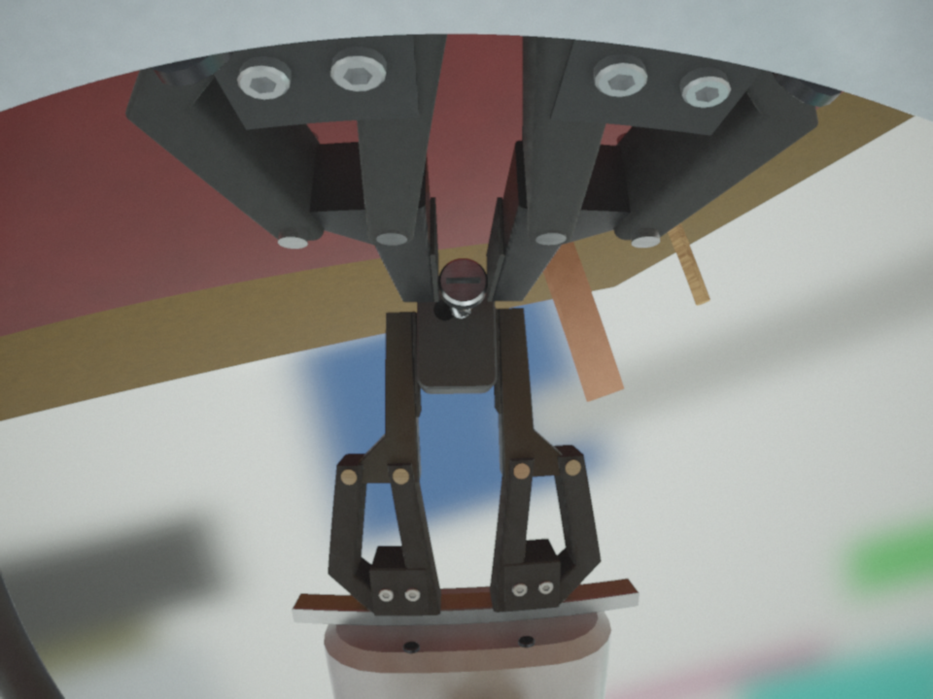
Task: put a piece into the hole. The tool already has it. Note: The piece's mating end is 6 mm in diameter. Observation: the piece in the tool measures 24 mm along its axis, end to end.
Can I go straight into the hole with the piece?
Not yet. Move the piece 4.3 mm left. Then push it straight in.
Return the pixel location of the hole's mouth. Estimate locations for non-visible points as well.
(444, 309)
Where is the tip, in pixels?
(460, 307)
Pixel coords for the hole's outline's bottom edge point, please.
(444, 320)
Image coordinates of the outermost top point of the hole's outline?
(445, 298)
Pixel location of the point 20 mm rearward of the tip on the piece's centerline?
(462, 285)
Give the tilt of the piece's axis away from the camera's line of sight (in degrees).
15°
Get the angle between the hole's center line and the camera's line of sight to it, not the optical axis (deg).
14°
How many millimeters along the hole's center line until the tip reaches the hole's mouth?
Unclear from nearly end-on: roughly 0 to 15 mm. A side view would help.
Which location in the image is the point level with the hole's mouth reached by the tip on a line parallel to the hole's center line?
(460, 309)
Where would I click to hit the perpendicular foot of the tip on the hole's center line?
(444, 307)
